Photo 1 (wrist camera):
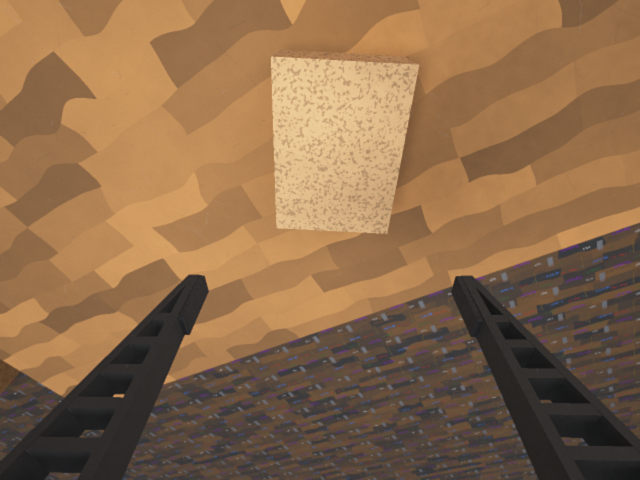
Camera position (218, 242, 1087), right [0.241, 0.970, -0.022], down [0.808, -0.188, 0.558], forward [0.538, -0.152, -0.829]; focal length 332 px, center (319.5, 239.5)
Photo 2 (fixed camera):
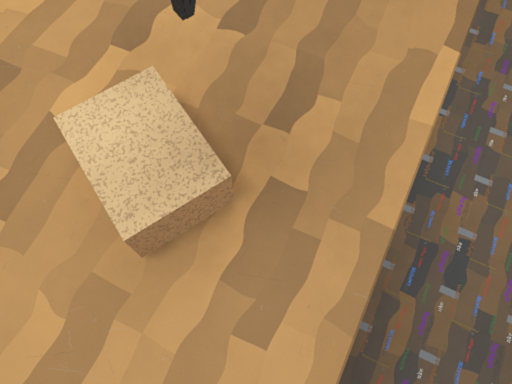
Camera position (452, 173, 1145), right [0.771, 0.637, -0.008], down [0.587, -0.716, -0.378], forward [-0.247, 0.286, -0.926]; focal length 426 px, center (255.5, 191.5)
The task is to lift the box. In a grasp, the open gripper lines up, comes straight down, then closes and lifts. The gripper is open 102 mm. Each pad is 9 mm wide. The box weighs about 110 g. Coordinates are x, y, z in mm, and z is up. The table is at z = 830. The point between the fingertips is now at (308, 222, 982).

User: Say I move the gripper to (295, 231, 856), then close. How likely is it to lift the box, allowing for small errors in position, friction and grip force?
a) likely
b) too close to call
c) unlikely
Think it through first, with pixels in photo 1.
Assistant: Open fingertips: (265, 149) and (410, 148)
Their height above the table: 26 mm
Way in: clear.
The fingers overlap it by 21 mm from their tips.
Width at the pads: 83 mm
Once gripped, the pads press on it head-on.
Weight: about 110 g
Center of mass: (336, 146), 1 mm horizontally from the middle of where it's gripped
The pads can hold that.
Answer: a

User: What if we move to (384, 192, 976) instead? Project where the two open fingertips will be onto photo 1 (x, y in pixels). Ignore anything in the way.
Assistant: (219, 382) and (398, 384)
